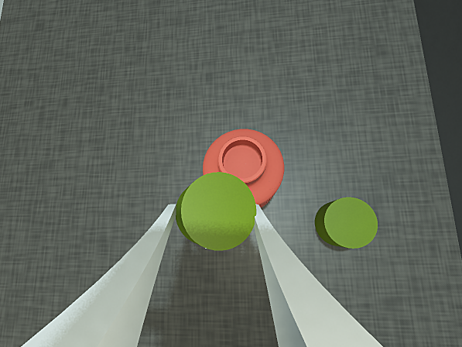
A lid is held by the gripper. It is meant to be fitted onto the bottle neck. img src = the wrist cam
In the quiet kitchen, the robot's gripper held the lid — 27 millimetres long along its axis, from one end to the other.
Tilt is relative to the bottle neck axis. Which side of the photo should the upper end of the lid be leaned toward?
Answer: The left.

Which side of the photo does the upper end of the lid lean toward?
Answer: The right.

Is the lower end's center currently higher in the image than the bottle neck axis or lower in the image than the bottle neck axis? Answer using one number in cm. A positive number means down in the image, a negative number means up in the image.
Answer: 3.4

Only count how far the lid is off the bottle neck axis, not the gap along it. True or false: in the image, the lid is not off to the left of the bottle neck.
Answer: False

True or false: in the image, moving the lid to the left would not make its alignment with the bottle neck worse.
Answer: False

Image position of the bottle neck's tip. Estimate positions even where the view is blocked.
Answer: (242, 158)

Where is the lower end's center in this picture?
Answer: (207, 212)

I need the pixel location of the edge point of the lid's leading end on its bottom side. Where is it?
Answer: (206, 245)

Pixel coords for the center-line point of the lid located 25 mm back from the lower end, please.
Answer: (219, 210)

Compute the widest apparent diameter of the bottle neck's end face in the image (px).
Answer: 47 px

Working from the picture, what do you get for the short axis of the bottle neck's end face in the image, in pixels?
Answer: 45 px

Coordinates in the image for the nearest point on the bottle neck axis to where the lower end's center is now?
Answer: (241, 152)

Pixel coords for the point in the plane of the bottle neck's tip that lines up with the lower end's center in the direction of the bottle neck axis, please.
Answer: (210, 214)
